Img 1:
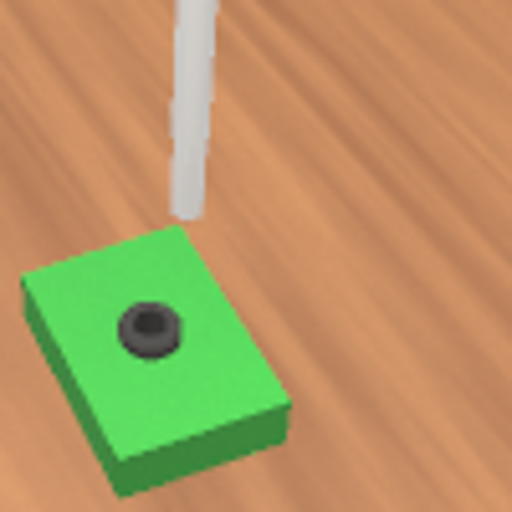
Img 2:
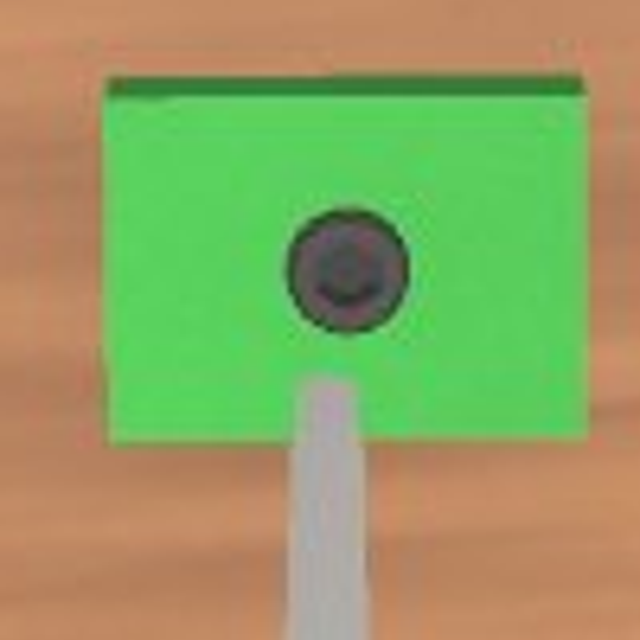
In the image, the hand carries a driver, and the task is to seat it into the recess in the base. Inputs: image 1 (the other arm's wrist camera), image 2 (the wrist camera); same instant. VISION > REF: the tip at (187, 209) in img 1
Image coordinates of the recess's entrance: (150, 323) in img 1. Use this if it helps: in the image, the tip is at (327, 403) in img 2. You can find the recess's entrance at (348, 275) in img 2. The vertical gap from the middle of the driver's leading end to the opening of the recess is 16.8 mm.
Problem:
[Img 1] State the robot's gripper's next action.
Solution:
Move the driver 3.1 mm to the left. Then slide it straight in.
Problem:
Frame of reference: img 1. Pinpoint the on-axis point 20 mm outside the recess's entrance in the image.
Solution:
(153, 188)
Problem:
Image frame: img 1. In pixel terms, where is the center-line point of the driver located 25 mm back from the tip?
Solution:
(196, 9)
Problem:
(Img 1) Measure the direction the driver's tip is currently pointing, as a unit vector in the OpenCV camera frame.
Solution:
[0.10, 0.71, 0.70]
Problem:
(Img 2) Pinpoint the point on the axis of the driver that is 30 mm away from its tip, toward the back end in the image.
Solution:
(327, 557)
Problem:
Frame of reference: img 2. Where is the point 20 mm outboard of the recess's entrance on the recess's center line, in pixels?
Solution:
(349, 358)
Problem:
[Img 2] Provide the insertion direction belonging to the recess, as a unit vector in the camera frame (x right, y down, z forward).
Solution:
[0.00, -0.21, 0.98]
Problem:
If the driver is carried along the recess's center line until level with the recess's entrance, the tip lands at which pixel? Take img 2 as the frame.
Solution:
(328, 331)
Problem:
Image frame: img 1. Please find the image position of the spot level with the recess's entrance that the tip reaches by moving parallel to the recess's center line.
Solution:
(181, 322)
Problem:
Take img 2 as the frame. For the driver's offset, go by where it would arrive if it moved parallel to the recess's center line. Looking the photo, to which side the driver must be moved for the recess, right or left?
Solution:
Right
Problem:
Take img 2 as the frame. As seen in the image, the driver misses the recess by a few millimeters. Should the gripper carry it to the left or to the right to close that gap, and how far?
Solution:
To the right, 1.0 mm
